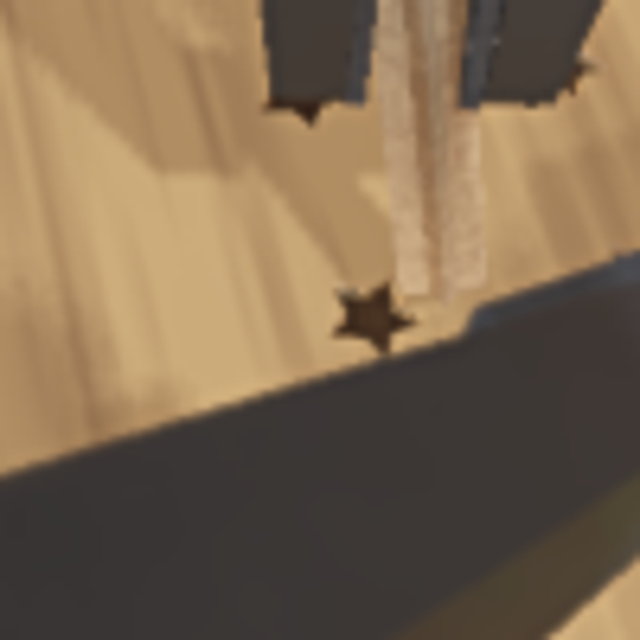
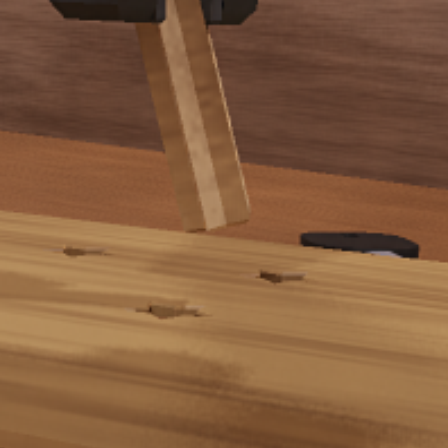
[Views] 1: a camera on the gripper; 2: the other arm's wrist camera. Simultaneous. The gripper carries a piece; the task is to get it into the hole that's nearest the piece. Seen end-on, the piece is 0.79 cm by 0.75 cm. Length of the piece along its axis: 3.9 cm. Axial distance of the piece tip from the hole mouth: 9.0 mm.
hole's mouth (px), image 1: (373, 315)
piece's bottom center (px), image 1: (442, 283)
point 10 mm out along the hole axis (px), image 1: (383, 253)
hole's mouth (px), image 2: (170, 310)
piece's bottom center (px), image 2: (221, 226)
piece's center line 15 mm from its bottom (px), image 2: (190, 91)
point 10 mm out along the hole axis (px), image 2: (174, 218)
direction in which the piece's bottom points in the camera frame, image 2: [0.23, 0.97, 0.10]
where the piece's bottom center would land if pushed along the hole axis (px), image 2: (218, 308)
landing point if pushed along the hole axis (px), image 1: (430, 337)
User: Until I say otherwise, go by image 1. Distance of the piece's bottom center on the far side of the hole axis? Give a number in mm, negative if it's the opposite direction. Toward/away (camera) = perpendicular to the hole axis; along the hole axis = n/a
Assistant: -1
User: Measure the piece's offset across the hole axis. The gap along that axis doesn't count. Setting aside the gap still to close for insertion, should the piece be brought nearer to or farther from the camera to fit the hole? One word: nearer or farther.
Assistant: farther
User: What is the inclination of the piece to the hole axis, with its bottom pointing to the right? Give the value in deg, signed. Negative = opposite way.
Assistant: 12
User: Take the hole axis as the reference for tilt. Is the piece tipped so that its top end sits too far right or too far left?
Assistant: left
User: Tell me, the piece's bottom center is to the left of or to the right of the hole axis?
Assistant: right
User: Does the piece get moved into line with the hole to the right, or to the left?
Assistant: left
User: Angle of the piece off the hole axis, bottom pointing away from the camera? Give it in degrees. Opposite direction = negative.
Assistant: -11
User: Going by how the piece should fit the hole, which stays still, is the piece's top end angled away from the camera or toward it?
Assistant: The top end is angled 11 degrees away from the camera.
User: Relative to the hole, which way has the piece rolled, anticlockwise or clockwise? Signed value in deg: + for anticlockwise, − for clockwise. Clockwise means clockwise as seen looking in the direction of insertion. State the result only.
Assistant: -12
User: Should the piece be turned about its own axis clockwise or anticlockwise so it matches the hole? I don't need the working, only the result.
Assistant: anticlockwise
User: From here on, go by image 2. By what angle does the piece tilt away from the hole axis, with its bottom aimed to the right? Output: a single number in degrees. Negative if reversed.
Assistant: 16
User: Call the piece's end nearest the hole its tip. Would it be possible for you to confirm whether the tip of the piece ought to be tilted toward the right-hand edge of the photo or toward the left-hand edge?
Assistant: It ought to be tilted toward the left-hand edge.
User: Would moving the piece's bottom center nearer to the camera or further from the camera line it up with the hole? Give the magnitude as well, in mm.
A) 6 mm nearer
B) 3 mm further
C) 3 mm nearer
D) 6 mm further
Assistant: C
